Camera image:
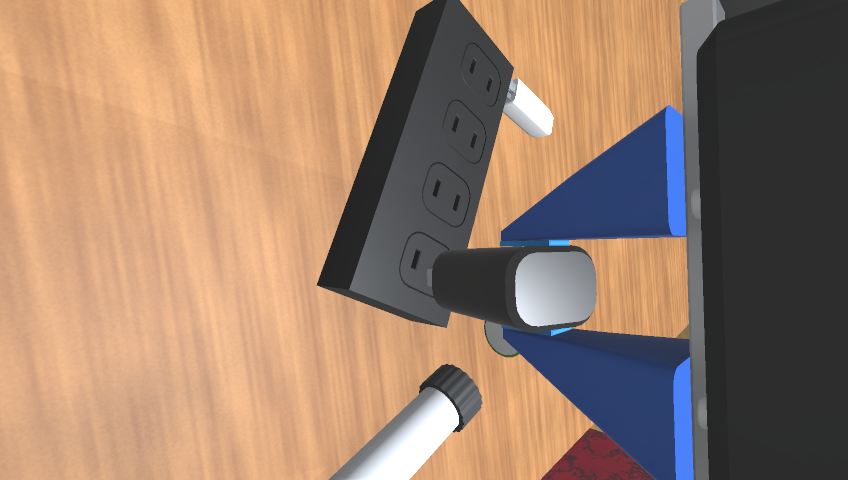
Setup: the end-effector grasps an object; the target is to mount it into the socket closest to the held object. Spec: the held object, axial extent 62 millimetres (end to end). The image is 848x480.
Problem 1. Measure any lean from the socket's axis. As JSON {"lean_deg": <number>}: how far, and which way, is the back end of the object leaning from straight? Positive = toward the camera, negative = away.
{"lean_deg": 20}
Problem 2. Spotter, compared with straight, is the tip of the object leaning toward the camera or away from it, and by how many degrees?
Away from the camera, 20°
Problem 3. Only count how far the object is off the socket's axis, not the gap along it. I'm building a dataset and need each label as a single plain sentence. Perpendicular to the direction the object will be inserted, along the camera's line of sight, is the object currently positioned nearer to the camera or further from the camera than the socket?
It is positioned further from the camera.
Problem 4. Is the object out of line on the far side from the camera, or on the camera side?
On the far side from the camera, 5.1 mm.
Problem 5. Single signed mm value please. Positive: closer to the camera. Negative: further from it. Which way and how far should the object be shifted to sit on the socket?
5.1
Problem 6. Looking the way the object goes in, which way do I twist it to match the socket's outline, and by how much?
Clockwise, 23°
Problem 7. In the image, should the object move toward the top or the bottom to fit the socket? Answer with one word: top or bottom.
top
